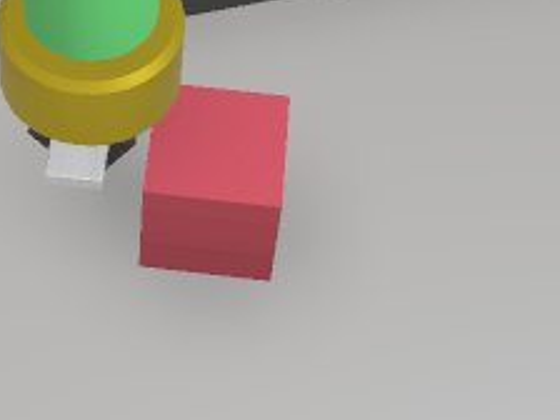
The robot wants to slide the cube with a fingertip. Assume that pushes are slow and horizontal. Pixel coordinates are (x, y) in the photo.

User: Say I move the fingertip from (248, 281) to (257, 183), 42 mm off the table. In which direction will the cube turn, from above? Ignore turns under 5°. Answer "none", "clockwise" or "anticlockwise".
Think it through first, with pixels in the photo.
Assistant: In the photo, it goes mostly up.
The center of mass is at (214, 181). Projected to the push's height, it's at (217, 152).
The push's line passes right of the center of mass.
Pushing up, right of the center of mass, turns it counterclockwise.
Answer: anticlockwise
